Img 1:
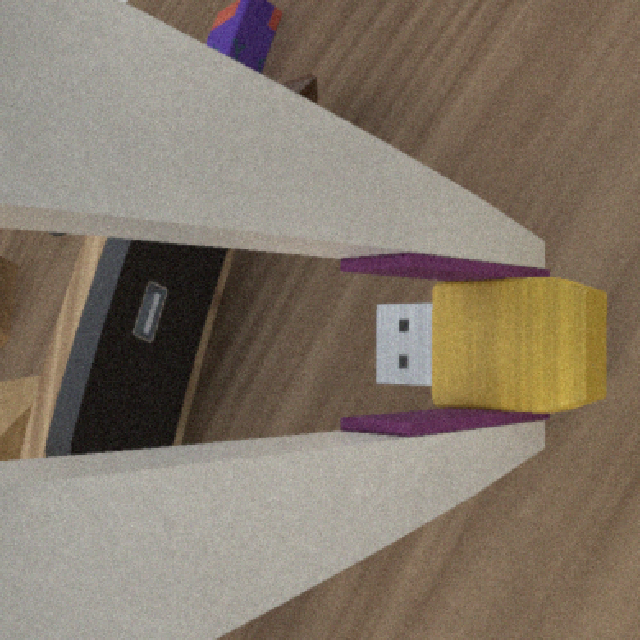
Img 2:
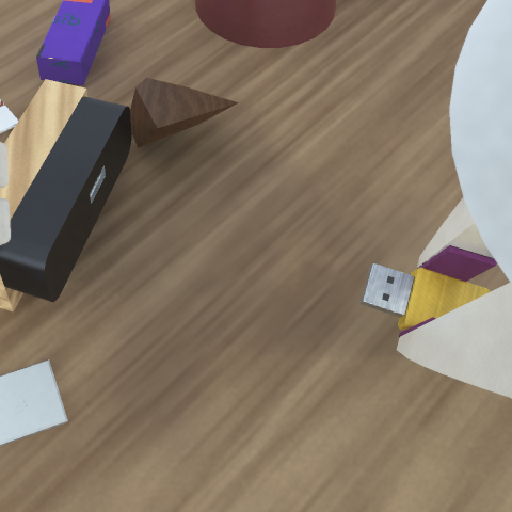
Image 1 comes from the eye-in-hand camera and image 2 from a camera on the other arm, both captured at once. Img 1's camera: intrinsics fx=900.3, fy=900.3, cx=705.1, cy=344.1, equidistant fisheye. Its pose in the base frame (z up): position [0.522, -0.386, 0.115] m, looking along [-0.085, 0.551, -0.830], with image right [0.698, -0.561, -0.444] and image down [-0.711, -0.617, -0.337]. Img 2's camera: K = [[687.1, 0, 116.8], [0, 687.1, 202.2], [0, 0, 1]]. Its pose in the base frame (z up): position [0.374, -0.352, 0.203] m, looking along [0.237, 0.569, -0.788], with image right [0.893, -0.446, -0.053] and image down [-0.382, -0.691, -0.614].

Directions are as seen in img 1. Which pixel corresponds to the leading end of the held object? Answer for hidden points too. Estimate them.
(385, 343)
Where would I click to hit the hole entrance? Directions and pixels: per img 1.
(150, 311)
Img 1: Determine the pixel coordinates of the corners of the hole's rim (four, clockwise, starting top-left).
(149, 281), (166, 290), (151, 341), (133, 333)
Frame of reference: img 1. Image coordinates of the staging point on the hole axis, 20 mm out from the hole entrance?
(191, 306)
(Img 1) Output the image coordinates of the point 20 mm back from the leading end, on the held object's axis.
(490, 344)
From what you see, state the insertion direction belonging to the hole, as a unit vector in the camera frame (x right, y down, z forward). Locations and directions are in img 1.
[-0.89, 0.02, 0.46]
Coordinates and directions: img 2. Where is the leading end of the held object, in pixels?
(366, 283)
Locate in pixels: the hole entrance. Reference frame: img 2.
(97, 184)
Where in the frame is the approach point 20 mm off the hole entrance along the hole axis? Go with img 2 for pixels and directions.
(154, 199)
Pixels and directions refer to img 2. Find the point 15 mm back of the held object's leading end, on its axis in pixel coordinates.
(418, 300)
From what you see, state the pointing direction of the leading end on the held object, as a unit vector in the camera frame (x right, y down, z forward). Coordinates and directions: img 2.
[-0.93, -0.31, 0.17]
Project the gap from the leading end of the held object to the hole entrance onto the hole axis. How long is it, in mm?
88.8 mm
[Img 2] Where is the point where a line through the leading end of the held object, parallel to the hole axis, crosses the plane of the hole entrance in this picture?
(85, 205)
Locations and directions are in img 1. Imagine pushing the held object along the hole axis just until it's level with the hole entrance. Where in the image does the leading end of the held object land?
(132, 354)
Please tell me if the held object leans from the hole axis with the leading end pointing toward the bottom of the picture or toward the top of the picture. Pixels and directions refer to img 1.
up
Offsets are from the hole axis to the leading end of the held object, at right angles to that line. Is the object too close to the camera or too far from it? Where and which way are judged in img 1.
Too close
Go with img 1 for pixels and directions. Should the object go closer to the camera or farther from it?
Farther
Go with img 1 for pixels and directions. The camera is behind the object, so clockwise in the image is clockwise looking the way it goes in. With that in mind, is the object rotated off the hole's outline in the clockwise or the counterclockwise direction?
It's rotated off in the counterclockwise direction.
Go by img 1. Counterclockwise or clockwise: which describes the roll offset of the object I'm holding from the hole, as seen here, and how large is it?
Counterclockwise, 20°.
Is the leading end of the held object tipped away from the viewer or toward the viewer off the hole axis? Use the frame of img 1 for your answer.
toward
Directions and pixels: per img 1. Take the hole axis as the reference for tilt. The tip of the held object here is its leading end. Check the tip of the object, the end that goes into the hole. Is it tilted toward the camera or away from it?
Toward the camera
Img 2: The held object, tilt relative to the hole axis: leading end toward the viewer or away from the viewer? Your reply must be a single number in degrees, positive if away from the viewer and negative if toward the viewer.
-5
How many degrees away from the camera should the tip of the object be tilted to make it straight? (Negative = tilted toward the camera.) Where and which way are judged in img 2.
5°
